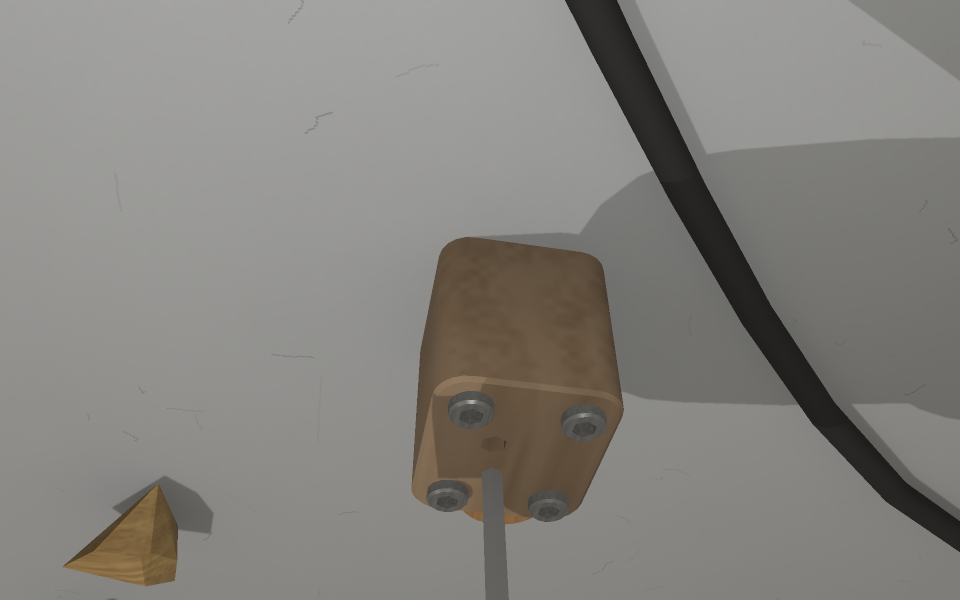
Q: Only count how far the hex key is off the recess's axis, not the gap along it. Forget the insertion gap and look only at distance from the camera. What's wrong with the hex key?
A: Too far from the camera.
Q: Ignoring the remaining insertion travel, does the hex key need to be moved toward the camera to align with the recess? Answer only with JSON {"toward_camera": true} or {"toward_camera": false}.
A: {"toward_camera": true}
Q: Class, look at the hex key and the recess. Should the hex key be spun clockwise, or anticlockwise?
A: clockwise
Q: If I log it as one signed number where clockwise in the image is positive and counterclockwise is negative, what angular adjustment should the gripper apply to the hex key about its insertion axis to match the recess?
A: 12°
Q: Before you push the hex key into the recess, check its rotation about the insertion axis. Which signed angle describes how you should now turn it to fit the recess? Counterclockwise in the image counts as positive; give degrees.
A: -12°
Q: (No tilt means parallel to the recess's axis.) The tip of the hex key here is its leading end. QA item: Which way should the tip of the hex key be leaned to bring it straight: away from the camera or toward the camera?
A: The tip should be leaned 6° toward the camera.
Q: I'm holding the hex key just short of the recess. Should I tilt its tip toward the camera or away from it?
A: Toward the camera.
